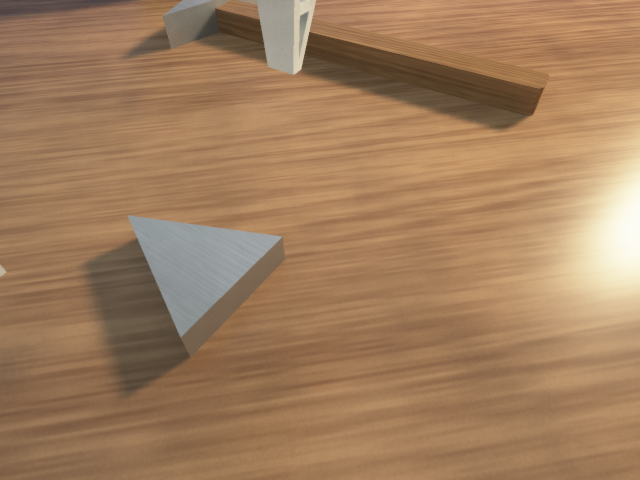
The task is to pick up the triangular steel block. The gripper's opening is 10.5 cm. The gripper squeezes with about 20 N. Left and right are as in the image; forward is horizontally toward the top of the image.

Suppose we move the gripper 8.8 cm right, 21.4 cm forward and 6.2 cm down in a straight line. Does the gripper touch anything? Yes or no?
No
